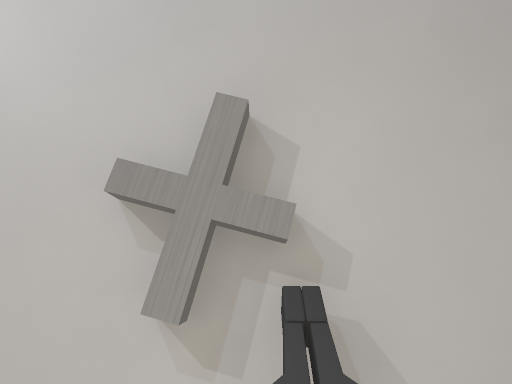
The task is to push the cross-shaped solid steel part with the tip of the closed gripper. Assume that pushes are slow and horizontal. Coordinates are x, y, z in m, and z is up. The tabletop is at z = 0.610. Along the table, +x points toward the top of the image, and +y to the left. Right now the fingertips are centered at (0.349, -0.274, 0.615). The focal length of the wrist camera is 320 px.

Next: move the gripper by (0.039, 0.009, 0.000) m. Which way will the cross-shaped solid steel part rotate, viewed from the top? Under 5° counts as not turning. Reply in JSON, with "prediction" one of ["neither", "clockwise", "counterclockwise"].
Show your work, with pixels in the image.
The push goes from (299, 299) to (274, 202).
In the image, it goes mostly up.
The center of mass is at (202, 201).
The push's line passes right of the center of mass.
Pushing up, right of the center of mass, turns it counterclockwise.
Answer: {"prediction": "counterclockwise"}

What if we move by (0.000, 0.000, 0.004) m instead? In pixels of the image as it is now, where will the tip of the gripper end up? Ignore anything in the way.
(301, 299)

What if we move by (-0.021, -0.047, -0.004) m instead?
(421, 354)
